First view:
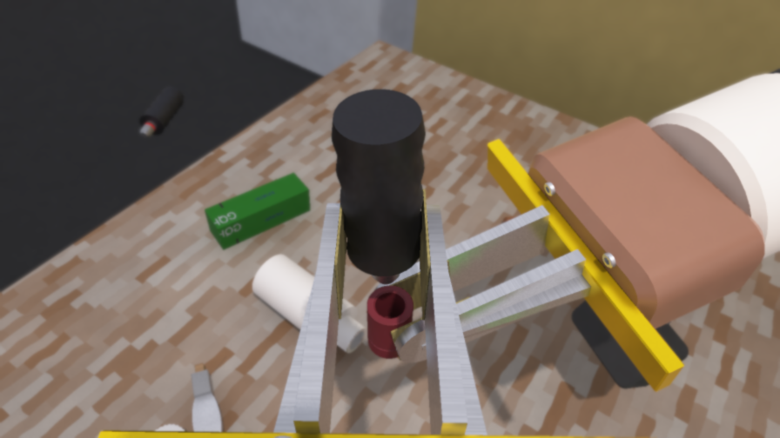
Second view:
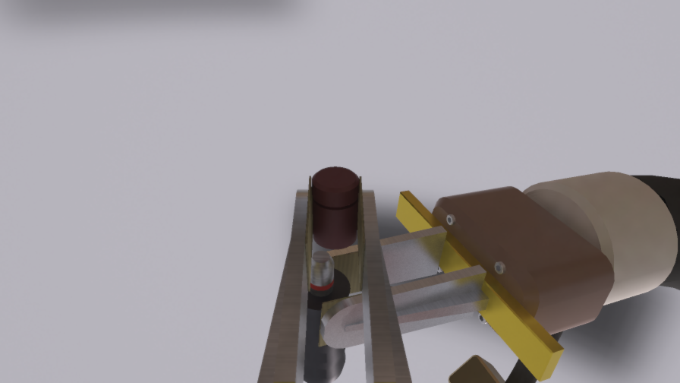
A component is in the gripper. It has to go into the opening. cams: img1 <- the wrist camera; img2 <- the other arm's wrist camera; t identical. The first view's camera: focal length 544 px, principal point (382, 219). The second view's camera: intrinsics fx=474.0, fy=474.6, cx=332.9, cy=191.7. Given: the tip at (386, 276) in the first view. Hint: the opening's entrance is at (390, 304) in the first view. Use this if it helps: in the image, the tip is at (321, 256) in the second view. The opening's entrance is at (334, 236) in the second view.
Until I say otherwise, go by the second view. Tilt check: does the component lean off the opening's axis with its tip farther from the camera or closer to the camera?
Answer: closer
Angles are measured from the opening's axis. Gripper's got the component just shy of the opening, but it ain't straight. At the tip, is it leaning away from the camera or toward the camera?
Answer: Toward
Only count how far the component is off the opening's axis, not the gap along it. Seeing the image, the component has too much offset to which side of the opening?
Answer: The left
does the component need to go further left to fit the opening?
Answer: no
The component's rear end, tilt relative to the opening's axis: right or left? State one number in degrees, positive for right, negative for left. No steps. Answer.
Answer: -1
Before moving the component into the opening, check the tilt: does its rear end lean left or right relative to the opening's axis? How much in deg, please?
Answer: 1° left
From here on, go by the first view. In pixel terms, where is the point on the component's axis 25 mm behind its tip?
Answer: (383, 224)
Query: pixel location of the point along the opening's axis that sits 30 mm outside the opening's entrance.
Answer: (392, 246)
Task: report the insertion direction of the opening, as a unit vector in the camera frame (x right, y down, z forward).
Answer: [-0.01, 0.66, 0.75]
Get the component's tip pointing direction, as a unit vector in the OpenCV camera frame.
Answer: [0.04, 0.66, 0.75]
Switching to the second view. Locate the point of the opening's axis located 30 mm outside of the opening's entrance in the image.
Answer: (334, 298)
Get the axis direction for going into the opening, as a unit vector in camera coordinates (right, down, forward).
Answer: [0.01, -0.84, -0.55]
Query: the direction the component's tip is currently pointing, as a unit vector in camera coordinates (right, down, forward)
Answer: [0.03, -0.81, -0.58]
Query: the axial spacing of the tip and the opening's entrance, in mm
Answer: 9.1
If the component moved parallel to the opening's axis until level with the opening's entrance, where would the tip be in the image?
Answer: (320, 236)
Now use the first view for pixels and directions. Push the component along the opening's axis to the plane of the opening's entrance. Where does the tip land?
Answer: (385, 292)
